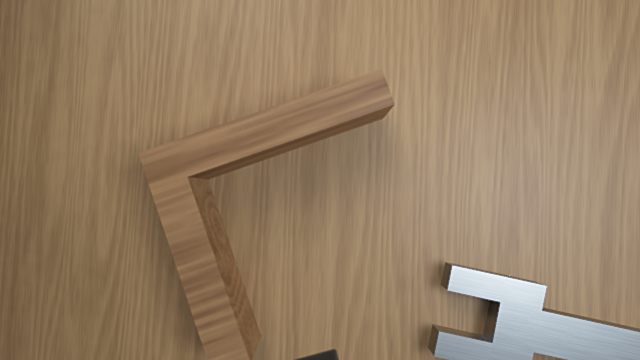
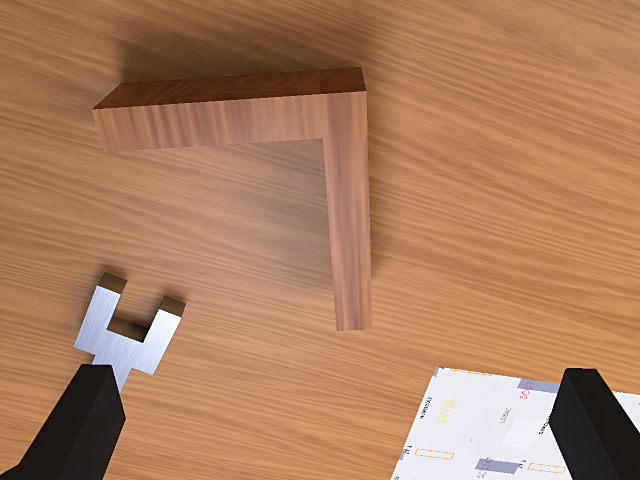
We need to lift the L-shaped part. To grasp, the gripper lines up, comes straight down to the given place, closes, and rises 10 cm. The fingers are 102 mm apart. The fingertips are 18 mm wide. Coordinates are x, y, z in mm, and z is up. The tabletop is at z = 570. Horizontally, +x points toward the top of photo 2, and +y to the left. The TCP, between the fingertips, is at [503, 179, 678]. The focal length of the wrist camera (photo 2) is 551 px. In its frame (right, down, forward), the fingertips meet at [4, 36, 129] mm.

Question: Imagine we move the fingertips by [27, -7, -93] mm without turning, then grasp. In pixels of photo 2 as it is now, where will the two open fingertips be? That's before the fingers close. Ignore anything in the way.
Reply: [209, 138] and [500, 139]

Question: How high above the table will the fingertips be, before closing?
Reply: 16 mm

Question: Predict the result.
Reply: A finger hits the L-shaped part on the way in.

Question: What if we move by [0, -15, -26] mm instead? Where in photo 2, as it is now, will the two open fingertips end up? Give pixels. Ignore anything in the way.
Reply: [204, 322] and [579, 325]

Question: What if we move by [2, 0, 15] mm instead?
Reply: [95, 441] and [583, 445]

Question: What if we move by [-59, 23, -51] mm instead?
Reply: [130, 399] and [407, 401]
